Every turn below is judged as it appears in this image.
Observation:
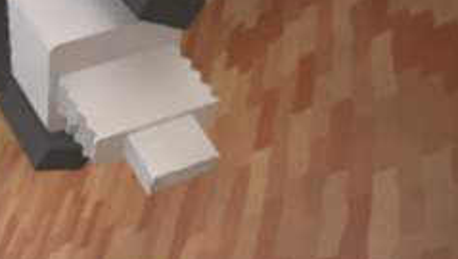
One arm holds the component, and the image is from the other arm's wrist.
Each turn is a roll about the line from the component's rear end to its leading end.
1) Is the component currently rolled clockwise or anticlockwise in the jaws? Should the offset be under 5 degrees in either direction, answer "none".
anticlockwise

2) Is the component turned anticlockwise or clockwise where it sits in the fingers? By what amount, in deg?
28 degrees anticlockwise
